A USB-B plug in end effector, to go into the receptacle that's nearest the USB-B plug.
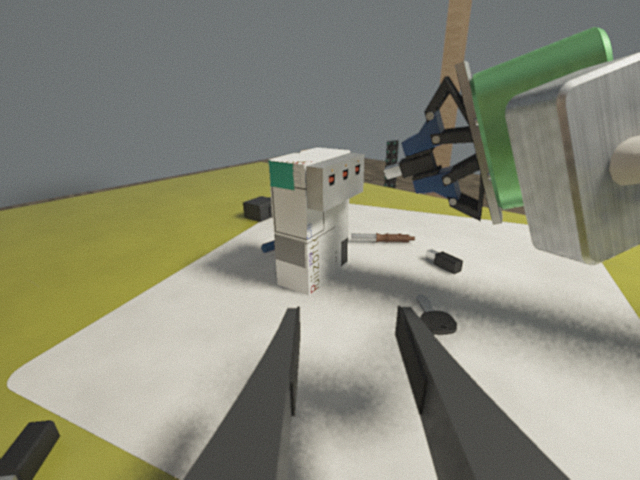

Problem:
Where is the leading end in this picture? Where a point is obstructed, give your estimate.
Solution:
(386, 173)

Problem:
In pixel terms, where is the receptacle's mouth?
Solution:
(357, 169)

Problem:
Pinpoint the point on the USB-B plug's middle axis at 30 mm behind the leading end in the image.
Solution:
(426, 161)

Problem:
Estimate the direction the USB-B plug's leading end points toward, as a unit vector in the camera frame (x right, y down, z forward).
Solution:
[-0.84, 0.17, 0.52]

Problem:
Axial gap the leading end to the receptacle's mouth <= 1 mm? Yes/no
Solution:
no

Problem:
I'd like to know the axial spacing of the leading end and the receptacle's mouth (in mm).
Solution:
25.0 mm

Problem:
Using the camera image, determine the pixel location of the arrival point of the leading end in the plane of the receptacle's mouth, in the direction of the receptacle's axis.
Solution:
(356, 169)

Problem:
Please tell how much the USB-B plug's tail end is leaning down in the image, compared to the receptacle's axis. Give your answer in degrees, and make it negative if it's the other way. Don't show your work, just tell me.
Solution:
-22

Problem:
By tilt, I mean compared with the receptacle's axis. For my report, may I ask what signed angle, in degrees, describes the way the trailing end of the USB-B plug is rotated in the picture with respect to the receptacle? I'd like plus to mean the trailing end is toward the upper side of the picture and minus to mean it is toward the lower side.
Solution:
+22°

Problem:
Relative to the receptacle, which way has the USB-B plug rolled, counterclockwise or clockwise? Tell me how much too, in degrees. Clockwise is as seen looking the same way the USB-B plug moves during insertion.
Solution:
Can't tell exactly from this view: somewhere between 9° clockwise and 34° counterclockwise. A closer look or another angle would help.
